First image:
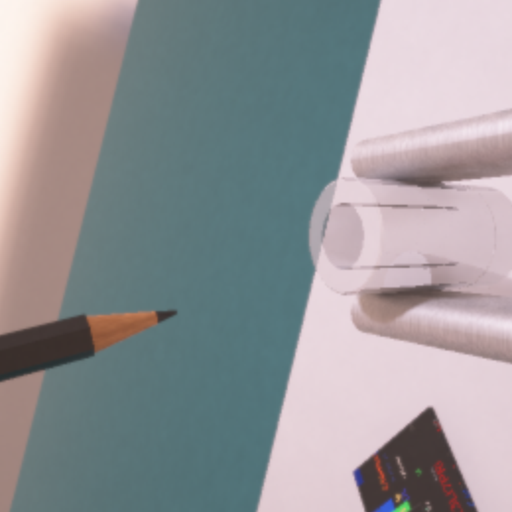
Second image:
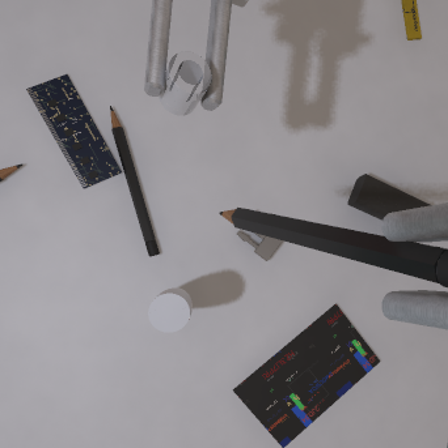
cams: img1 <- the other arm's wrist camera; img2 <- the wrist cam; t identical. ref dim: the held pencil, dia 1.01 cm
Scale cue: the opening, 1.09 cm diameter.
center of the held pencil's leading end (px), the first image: (176, 312)
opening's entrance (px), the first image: (342, 236)
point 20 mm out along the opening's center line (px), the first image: (235, 236)
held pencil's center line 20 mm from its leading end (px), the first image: (93, 334)
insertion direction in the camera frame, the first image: [0.84, 0.00, 0.55]
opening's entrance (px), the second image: (191, 72)
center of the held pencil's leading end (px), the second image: (220, 213)
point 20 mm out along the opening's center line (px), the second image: (200, 53)
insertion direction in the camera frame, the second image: [-0.47, -0.01, 0.88]
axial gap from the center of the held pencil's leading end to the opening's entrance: 0.9 mm
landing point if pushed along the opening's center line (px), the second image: (219, 213)
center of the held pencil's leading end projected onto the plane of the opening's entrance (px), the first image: (180, 311)
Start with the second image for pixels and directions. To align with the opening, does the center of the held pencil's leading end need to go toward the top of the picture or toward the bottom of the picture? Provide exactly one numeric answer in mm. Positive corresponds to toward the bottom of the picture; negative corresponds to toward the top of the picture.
-63.4
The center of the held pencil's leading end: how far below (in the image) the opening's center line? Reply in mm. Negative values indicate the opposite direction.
+63.4
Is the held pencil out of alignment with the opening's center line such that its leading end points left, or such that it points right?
left
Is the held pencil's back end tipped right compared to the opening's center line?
yes
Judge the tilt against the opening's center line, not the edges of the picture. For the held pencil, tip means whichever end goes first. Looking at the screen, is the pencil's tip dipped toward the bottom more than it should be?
No
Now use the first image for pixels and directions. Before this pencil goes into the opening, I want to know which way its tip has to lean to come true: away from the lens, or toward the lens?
Away from the lens
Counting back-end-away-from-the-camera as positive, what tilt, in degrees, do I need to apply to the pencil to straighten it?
-11 degrees
